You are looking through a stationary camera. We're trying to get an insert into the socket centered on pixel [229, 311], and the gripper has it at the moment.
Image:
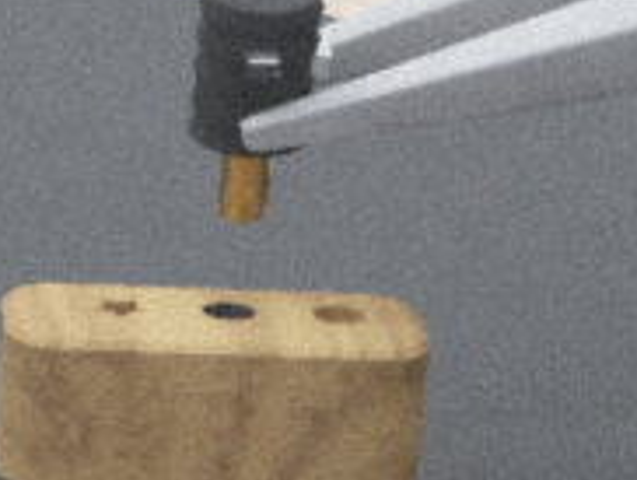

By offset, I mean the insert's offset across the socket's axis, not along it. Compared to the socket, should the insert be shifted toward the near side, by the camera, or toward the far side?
Toward the near side, 11 mm.
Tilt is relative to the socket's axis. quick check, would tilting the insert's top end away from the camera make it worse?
no
